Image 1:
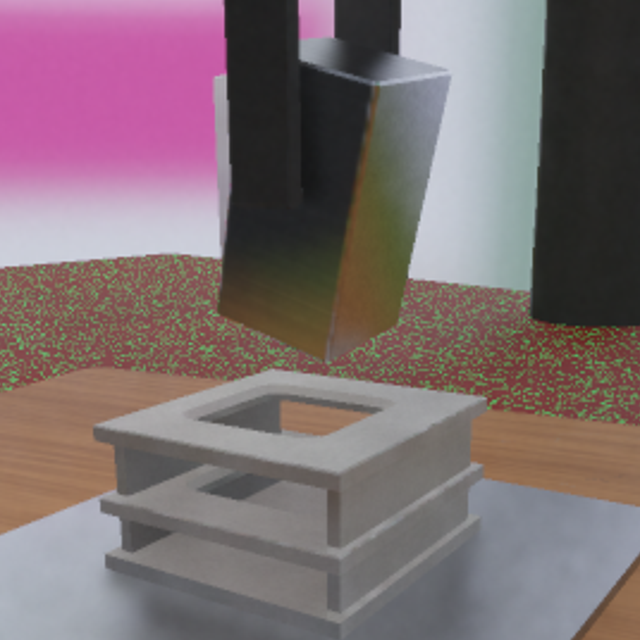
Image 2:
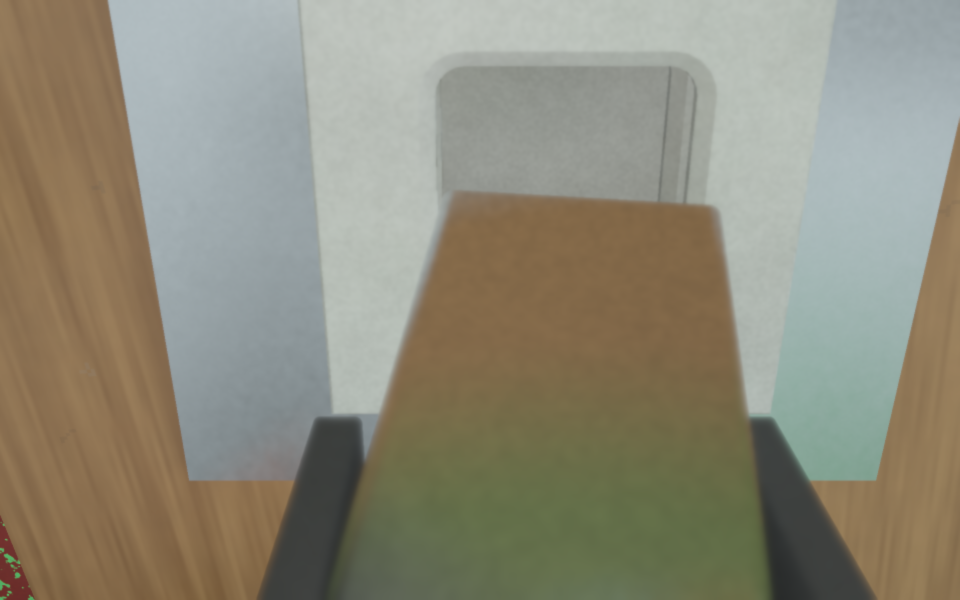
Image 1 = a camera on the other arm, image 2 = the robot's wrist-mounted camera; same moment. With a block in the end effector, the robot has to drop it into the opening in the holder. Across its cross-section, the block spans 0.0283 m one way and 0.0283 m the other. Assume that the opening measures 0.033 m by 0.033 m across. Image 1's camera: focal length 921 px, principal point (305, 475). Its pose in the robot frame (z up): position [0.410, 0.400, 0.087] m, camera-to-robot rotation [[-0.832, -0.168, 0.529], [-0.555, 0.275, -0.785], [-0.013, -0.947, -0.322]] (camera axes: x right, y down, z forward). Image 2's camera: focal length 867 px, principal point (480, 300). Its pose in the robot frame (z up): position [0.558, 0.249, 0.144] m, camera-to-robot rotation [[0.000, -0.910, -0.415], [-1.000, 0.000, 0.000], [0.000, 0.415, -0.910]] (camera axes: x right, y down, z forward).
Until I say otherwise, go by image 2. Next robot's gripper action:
Tilt the block's back end 12° right and 14° closer to the camera, pivoting on its leading end. Move the block 2 mm right and 5 mm closer to the camera. Then guide it straight in.
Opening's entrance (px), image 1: (289, 408)
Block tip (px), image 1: (308, 320)
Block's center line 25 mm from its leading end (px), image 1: (327, 203)
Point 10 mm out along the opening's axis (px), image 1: (289, 363)
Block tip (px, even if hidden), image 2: (573, 300)
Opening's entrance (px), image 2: (563, 198)
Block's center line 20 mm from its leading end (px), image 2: (562, 437)
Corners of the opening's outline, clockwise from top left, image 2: (433, 68), (703, 68), (678, 312), (438, 312)
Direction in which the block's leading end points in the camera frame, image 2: [0.13, -0.65, 0.75]
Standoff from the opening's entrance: 20 mm
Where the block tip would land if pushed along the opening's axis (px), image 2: (558, 237)
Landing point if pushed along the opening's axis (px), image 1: (309, 411)
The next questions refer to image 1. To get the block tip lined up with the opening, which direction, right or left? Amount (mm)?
4 mm left
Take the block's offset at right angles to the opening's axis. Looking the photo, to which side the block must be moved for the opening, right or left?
Left
